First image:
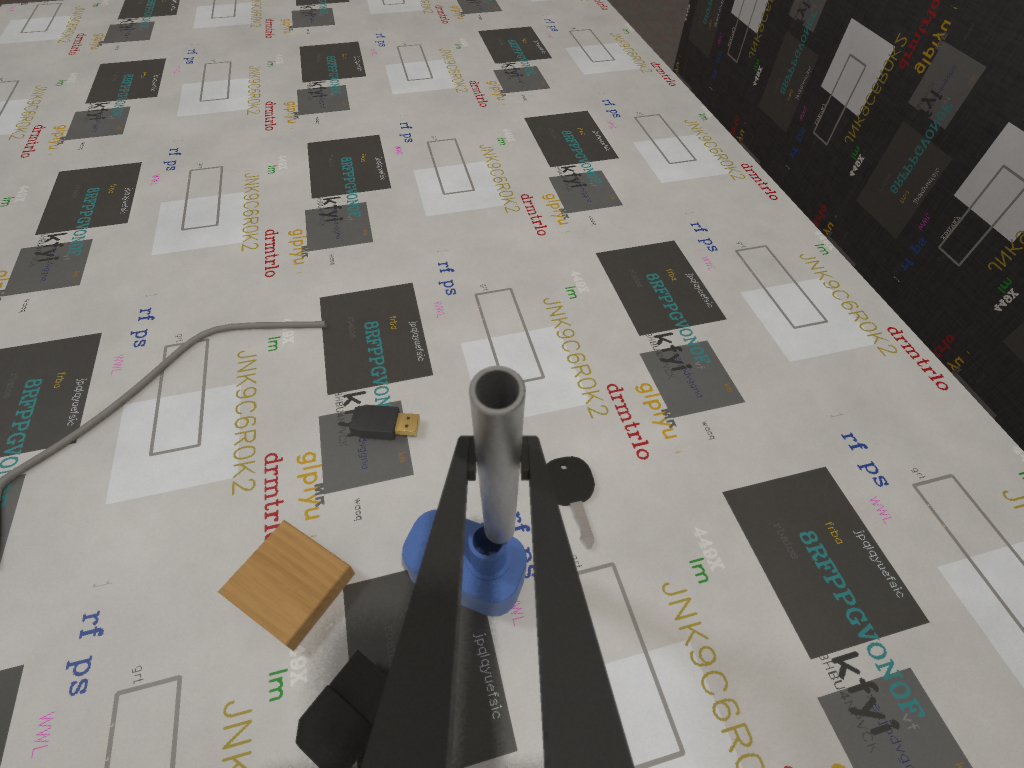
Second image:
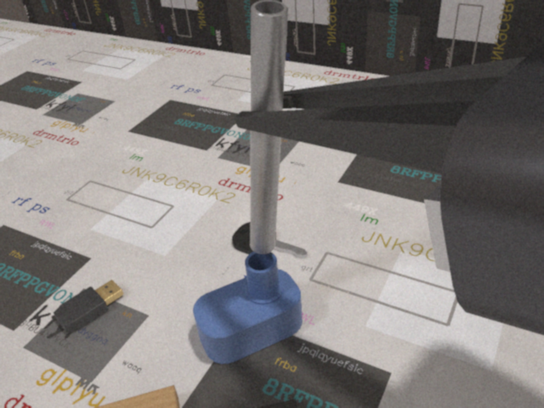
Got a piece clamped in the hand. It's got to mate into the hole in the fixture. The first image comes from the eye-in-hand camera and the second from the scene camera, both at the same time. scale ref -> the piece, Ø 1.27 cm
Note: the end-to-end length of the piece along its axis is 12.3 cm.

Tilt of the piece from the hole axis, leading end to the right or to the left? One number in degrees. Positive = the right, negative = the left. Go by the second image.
-5.4
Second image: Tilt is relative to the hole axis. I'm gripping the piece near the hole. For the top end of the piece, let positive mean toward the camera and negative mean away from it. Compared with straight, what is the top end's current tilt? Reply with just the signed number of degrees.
6.4
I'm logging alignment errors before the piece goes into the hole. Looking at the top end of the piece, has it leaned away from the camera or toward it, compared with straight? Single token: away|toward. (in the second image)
toward
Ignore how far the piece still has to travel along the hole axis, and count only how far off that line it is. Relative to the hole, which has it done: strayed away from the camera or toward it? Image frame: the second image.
away
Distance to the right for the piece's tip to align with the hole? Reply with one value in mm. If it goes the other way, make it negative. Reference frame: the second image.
-2
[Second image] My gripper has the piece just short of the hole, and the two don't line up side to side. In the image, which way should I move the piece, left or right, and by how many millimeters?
Left, 2 mm
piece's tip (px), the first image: [499, 528]
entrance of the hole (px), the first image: [487, 540]
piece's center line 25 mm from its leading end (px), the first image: [499, 511]
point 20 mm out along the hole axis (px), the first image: [487, 520]
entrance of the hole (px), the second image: [260, 261]
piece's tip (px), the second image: [262, 244]
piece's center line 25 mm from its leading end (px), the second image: [263, 209]
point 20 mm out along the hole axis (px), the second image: [257, 231]
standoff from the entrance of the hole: 6 mm
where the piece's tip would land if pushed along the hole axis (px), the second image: [263, 253]
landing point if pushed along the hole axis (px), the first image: [499, 534]
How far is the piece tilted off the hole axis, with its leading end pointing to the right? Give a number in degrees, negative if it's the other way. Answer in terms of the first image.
+0.6
